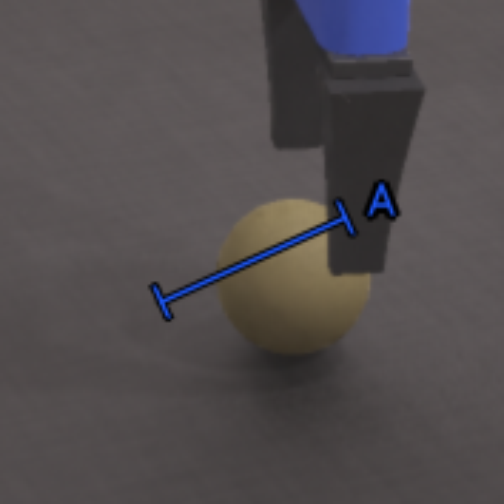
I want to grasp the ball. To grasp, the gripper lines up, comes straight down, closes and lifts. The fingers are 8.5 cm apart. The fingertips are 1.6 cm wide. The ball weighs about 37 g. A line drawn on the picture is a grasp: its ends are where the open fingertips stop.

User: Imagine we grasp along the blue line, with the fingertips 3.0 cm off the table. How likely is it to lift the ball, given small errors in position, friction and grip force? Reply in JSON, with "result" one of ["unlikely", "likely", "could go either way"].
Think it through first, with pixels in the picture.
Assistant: Open fingertips: (161, 301) and (345, 217)
Way in: clear.
The fingers overlap it by 1.9 cm from their tips.
Width at the pads: 4.6 cm
Once gripped, the pads press on it about 15° from head-on.
Weight: about 37 g
Center of mass: (293, 276), 0.9 cm horizontally from the middle of where it's gripped
The pads can hold that.
Answer: {"result": "likely"}
